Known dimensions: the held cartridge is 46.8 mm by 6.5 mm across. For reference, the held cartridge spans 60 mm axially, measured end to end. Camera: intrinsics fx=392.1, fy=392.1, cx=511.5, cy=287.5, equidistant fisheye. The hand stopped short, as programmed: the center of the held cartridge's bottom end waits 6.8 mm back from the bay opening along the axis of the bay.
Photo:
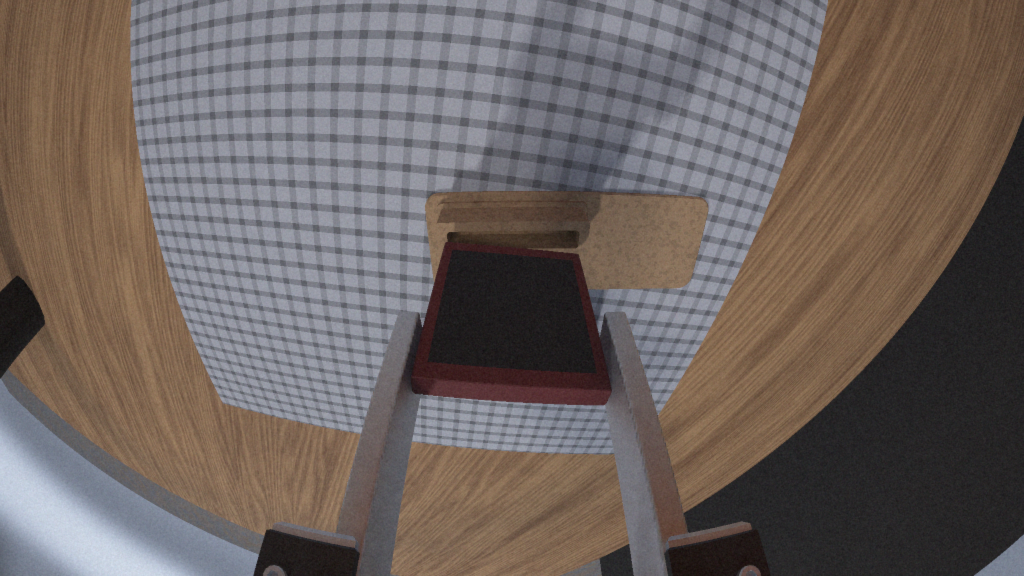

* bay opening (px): [513, 239]
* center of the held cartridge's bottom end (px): [511, 255]
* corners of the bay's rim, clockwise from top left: [446, 232], [579, 230], [578, 248], [448, 249]
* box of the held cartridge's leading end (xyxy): [444, 241, 579, 268]
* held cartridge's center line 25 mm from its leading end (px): [511, 300]
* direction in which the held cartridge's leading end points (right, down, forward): [0.00, -0.60, 0.80]
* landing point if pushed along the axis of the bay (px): [511, 245]
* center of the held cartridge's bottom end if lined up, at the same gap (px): [513, 249]

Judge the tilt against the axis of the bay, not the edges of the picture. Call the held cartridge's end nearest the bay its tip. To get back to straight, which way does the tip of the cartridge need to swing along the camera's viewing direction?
Away from the camera

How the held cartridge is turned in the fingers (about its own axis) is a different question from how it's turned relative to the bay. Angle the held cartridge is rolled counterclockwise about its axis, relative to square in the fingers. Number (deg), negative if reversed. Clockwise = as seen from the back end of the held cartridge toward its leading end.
-6

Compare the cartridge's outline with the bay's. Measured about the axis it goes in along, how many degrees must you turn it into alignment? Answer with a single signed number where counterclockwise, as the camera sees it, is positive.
+6 degrees

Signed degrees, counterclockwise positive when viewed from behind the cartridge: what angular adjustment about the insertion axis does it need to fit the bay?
+6

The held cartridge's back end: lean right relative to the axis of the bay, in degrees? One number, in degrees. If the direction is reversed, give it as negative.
-1

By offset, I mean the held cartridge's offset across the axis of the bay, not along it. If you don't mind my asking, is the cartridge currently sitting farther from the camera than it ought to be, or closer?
farther

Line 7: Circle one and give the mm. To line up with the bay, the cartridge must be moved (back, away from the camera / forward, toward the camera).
Forward, toward the camera, 2.4 mm
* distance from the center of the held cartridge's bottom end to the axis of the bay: 2.5 mm
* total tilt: 3°
